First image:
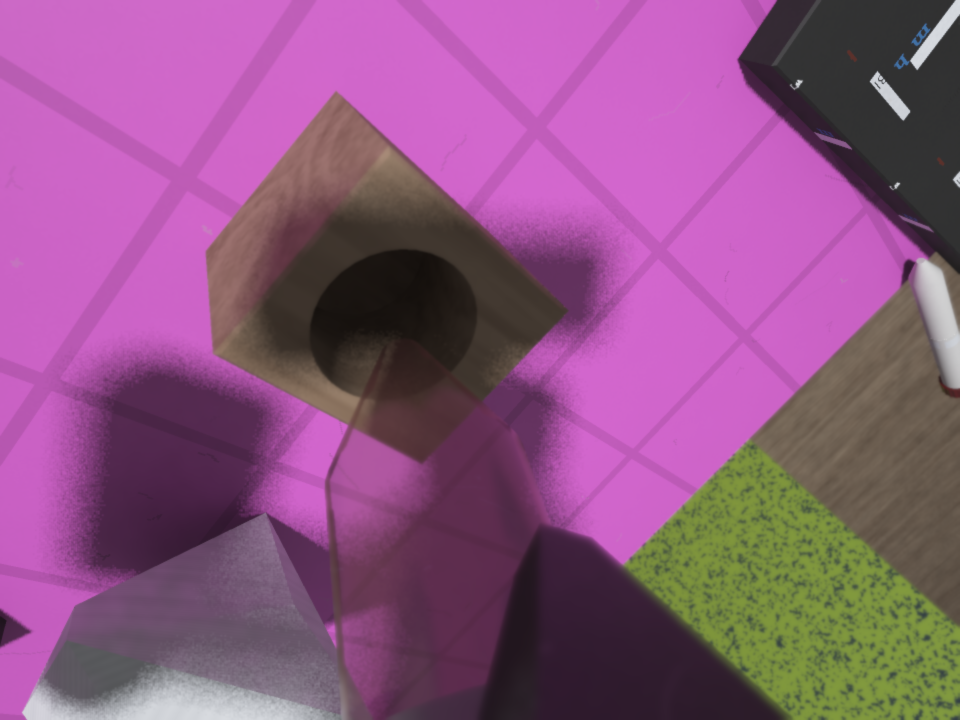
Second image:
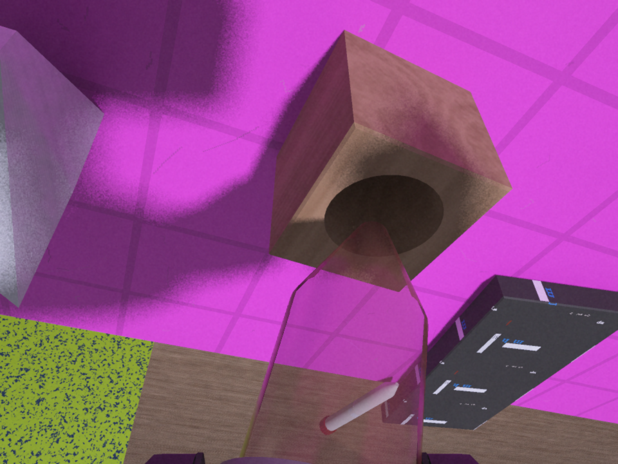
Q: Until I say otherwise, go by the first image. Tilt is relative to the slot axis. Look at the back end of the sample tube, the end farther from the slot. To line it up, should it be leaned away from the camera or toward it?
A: Toward it

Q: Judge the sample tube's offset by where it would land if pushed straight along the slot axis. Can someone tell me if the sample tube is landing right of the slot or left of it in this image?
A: It's landing left of it.

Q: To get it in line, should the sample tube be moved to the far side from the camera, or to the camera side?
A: To the camera side, 2.4 mm.

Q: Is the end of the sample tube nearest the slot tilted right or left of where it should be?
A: right

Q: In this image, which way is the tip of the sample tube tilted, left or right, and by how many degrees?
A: Right, 11 degrees

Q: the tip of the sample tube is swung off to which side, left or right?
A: right
